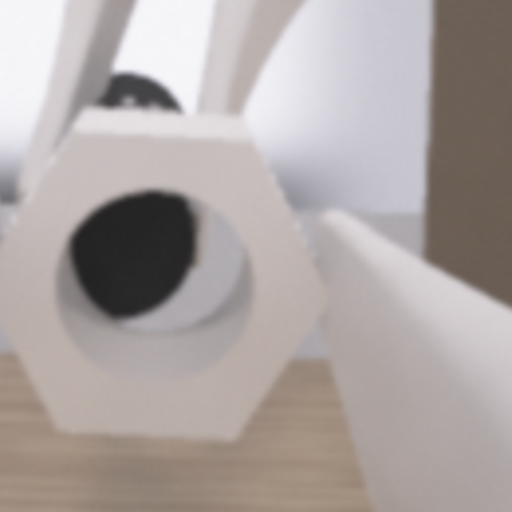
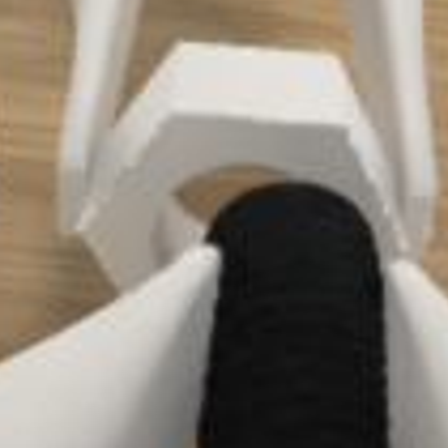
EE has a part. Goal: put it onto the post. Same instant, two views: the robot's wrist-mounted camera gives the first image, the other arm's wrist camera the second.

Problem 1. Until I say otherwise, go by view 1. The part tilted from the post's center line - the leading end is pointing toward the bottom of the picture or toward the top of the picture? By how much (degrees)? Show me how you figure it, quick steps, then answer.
Leading end at [156, 246]
10 mm back along its center line: [155, 269]
If it were straight, that would be at [157, 267]
The difference has a component of 1.7 px toward the bottom of the picture
At about 8.95 px/mm, that's 1.7 / 8.95 = 0.2 mm
Its tail end leans asin(0.2 / 10) = 1° that way, so its leading end points toward the top of the picture
Final answer: 1° up

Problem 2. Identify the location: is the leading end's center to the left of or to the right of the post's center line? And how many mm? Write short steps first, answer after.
Leading end at [156, 246], post at [115, 243]
Gap along the axis ≈ 0.7 mm
Pushed straight on, it lands at [156, 244]
Its miss has a component of 40.8 px to the right
Scale that way ≈ 8.42 px/mm
Offset = 40.8 / 8.42 = 4.8 mm
Final answer: 4.8 mm right

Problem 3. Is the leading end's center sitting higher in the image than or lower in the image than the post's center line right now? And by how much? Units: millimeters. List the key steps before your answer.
Leading end at [156, 246], post at [115, 243]
Gap along the axis ≈ 0.7 mm
Pushed straight on, it lands at [156, 244]
Its miss has a component of 1.7 px toward the bottom of the picture
Scale that way ≈ 8.28 px/mm
Offset = 1.7 / 8.28 = 0.2 mm
Final answer: 0.2 mm lower

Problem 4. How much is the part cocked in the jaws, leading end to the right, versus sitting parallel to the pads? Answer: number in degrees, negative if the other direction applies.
0

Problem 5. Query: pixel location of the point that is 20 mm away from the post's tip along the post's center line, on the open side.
[111, 289]

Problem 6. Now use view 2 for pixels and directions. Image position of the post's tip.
[288, 249]

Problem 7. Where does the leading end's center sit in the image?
[244, 243]

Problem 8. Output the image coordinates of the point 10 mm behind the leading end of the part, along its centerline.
[245, 195]

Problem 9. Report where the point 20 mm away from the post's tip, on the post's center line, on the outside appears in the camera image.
[281, 155]

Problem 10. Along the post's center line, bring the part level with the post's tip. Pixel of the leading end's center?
[244, 247]
